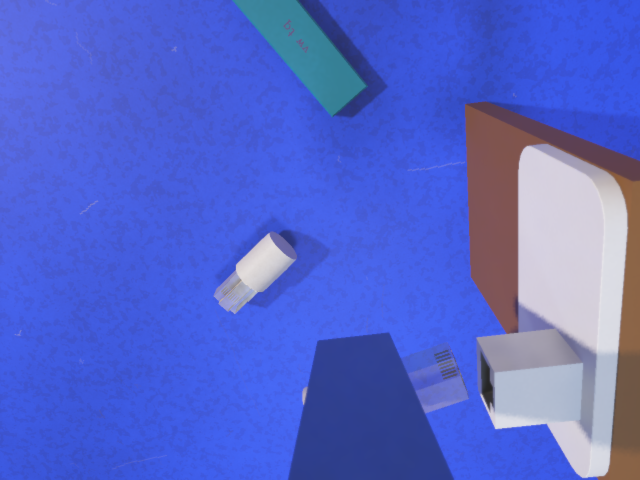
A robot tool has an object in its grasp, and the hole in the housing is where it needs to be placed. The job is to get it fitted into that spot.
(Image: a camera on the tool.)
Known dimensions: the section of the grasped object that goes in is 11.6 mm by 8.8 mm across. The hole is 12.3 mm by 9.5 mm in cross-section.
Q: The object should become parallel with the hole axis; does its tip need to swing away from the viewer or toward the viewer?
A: Away
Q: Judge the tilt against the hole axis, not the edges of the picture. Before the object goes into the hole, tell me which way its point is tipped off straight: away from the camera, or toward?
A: Toward
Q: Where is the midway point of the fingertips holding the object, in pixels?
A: (359,390)
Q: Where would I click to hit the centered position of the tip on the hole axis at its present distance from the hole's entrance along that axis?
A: (459,384)
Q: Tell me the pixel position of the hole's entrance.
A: (485,381)
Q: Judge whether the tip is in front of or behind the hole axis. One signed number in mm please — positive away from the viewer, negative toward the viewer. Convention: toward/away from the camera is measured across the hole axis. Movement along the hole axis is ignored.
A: -2.6
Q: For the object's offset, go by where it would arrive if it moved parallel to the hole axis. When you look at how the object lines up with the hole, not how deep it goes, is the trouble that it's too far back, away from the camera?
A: No
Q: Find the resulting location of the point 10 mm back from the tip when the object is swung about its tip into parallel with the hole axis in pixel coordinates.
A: (414,374)
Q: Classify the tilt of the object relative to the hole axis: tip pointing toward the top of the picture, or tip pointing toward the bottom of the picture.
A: Up
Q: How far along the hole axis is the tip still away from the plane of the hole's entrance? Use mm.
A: 6.0 mm
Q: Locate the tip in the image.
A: (458,369)
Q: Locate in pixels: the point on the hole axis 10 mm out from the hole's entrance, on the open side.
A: (441,386)
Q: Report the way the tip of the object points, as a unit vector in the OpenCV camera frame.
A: [0.93, -0.35, -0.12]
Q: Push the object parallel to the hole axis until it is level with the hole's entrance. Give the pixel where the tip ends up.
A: (485,366)
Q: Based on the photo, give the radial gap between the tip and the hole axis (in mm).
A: 4.2 mm
